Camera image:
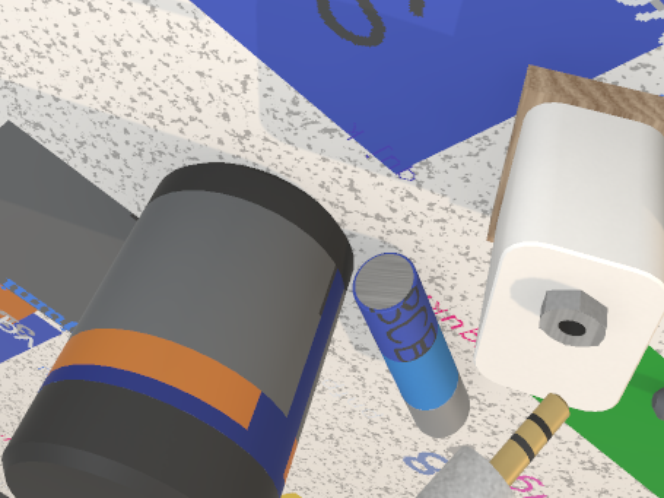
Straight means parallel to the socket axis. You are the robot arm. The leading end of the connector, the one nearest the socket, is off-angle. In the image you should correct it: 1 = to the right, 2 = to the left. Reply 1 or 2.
2
